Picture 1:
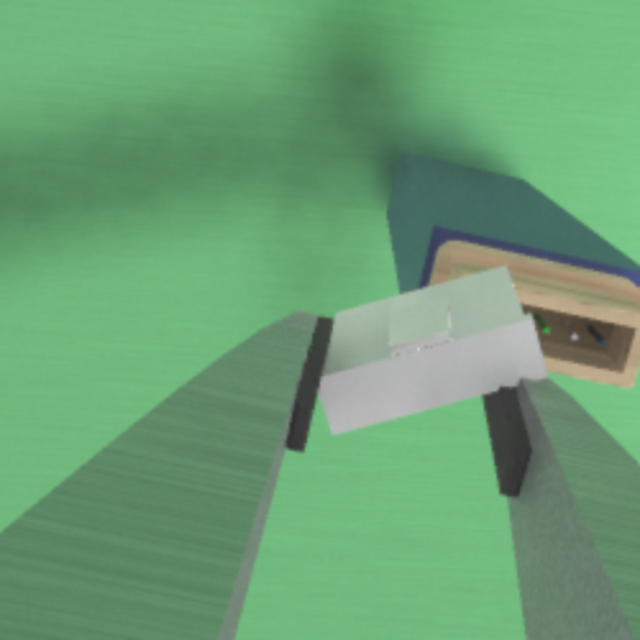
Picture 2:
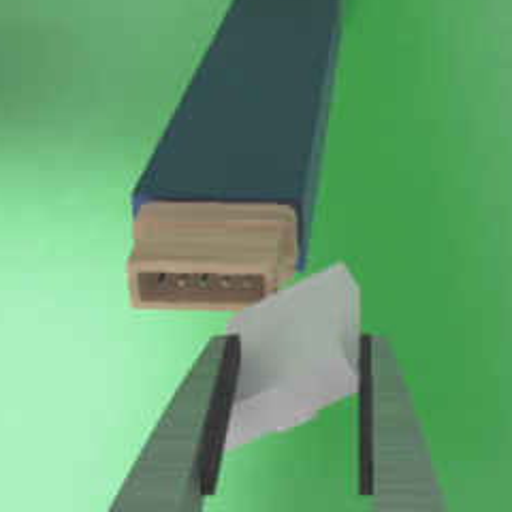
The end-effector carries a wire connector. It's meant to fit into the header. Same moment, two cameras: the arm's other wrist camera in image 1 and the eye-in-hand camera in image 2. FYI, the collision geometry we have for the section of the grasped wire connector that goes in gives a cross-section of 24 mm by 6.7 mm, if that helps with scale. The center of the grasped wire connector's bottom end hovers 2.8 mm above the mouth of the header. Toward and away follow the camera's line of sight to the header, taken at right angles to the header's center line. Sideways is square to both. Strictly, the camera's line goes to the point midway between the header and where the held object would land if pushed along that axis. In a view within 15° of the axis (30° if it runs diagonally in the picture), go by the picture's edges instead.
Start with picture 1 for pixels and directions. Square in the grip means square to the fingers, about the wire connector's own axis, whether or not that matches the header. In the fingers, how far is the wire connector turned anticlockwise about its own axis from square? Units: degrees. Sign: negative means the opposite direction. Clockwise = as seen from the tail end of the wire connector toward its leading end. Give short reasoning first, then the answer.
Across its leading end, its midline runs from [343, 334] to [511, 287]
Square in the fingers, that would run from [341, 291] to [511, 329]
So it's rolled about 29° anticlockwise
So: 29

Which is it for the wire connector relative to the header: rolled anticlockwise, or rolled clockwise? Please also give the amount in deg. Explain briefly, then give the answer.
Across its leading end, its midline runs from [343, 334] to [511, 287]
Matched to the header, that would run from [341, 291] to [511, 329]
So it's rolled about 29° anticlockwise
So: 29 deg anticlockwise

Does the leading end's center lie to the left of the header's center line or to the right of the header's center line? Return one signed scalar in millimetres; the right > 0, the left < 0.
-13.8

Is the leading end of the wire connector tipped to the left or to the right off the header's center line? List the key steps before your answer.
Leading end at [427, 311]
20 mm back along its center line: [429, 360]
If it were straight, that would be at [438, 352]
The difference has a component of 11.2 px to the left
At about 8.45 px/mm, that's 11.2 / 8.45 = 1.3 mm
Its tail end leans asin(1.3 / 20) = 4° that way, so its leading end points to the right
So: right

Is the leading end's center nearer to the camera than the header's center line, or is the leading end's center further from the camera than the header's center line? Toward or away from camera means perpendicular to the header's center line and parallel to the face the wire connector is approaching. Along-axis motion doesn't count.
nearer

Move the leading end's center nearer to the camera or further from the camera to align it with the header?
further
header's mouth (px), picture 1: [548, 333]
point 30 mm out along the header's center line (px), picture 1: [596, 403]
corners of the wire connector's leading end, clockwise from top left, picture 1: [336, 311], [505, 264], [518, 310], [350, 356]
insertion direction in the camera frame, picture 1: [-0.05, -0.24, 0.97]
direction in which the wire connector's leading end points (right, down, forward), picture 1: [0.00, -0.29, 0.96]
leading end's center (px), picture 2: [294, 301]
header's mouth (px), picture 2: [201, 288]
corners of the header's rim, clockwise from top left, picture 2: [136, 271], [264, 274], [266, 304], [139, 301]
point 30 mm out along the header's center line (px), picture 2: [160, 416]
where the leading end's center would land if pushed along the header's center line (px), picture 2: [296, 291]
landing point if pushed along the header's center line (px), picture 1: [425, 306]

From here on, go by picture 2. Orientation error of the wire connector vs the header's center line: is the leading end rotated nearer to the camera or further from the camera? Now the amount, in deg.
4 deg further

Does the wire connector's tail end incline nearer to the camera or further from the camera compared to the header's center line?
nearer
